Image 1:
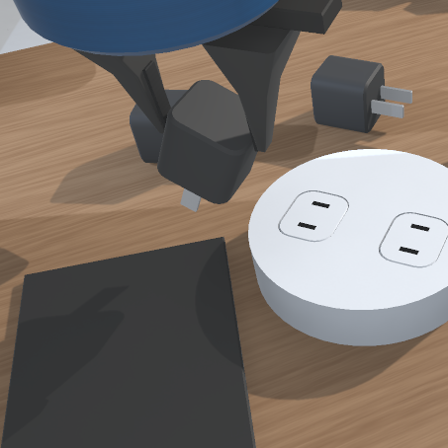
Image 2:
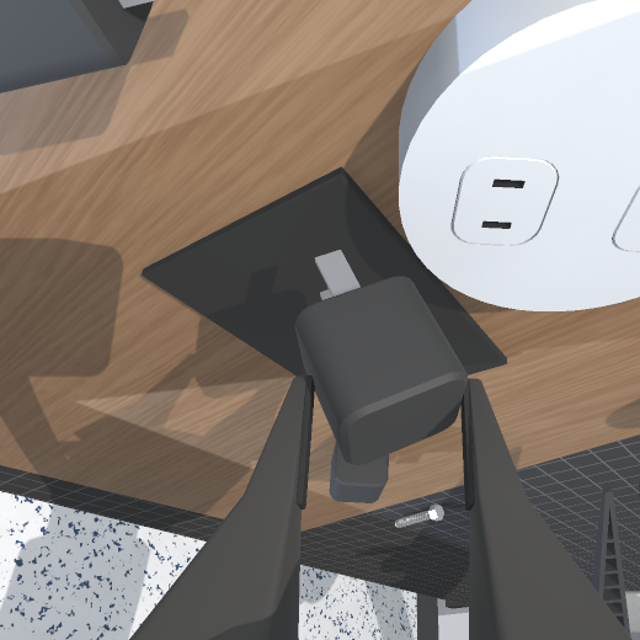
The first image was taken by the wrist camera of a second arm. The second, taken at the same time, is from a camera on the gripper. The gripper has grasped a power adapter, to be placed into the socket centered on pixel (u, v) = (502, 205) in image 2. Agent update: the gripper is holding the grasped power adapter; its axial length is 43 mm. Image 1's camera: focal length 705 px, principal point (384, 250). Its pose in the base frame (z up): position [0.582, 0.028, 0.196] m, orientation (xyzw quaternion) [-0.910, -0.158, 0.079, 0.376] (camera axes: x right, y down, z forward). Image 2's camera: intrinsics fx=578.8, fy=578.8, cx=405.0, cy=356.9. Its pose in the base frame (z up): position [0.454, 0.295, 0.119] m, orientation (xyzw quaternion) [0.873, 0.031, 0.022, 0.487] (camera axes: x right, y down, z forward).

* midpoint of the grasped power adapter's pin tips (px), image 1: (197, 196)
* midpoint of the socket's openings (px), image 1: (313, 215)
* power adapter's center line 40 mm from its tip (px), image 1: (218, 121)
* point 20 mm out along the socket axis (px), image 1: (308, 173)
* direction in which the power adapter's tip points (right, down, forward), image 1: [-0.37, 0.56, 0.74]
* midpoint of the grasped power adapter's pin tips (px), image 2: (329, 272)
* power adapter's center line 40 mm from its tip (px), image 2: (400, 411)
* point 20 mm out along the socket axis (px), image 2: (511, 272)
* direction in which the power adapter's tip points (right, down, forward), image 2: [-0.42, -0.78, 0.46]
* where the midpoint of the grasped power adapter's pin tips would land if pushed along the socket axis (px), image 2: (332, 240)
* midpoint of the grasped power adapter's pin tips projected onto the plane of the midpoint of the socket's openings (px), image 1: (203, 216)

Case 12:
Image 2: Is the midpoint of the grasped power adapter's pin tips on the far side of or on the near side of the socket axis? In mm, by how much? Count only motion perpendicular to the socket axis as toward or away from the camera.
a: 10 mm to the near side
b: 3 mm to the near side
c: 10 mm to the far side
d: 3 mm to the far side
c

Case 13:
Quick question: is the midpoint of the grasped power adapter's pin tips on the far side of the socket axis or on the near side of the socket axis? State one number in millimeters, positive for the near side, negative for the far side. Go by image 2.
-10

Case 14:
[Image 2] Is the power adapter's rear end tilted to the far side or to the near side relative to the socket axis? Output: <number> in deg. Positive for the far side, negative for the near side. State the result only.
2

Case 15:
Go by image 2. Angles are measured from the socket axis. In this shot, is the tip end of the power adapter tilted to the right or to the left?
It's tilted to the left.

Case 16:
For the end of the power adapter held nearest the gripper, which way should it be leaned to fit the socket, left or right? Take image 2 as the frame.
left

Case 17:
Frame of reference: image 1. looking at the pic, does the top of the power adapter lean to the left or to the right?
right
